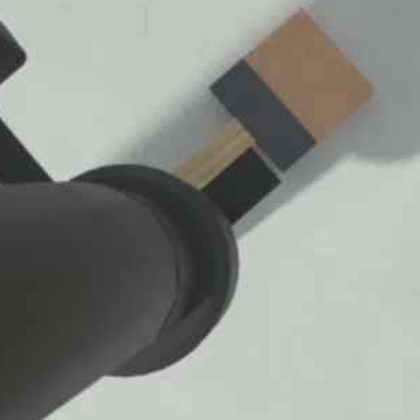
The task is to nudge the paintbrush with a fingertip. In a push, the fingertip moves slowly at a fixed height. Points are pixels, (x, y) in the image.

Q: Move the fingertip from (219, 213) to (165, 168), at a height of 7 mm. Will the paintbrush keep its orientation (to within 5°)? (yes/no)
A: no
